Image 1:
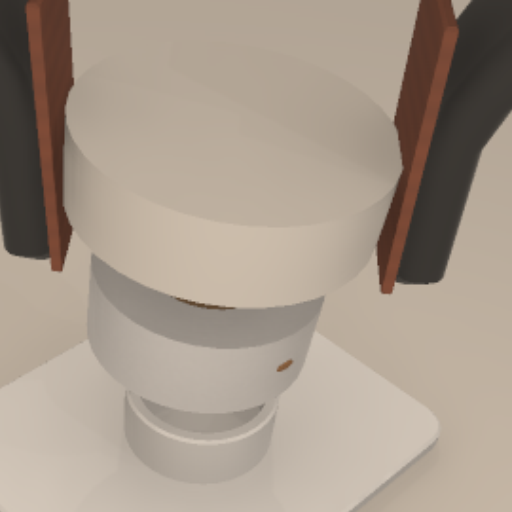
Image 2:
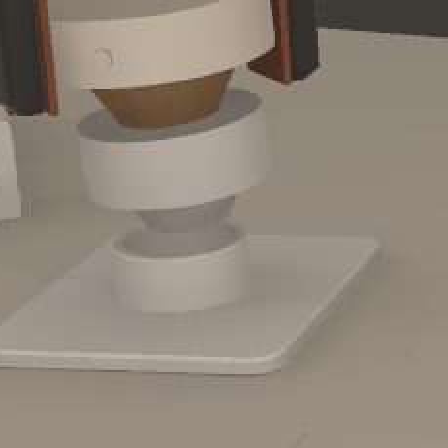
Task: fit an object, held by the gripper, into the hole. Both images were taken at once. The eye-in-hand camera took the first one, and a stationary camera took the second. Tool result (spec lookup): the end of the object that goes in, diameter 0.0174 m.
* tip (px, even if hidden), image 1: [191, 367]
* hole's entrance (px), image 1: [202, 384]
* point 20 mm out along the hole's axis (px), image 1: [215, 270]
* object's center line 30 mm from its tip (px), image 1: [226, 177]
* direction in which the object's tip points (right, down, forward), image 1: [-0.12, 0.64, 0.76]
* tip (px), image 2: [188, 218]
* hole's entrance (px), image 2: [179, 238]
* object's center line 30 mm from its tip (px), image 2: [154, 34]
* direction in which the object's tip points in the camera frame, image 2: [0.11, 0.90, 0.43]
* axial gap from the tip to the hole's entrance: 0.0031 m
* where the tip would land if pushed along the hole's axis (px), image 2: [190, 236]
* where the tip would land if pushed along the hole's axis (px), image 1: [189, 382]

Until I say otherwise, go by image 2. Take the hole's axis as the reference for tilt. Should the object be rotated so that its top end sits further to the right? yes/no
yes

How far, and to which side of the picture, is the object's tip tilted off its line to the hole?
3° to the right

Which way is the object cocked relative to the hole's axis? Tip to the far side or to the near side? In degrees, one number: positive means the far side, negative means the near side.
1

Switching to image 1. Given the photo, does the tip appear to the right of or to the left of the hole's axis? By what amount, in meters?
left, 0.0019 m

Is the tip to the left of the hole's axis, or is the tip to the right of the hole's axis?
left
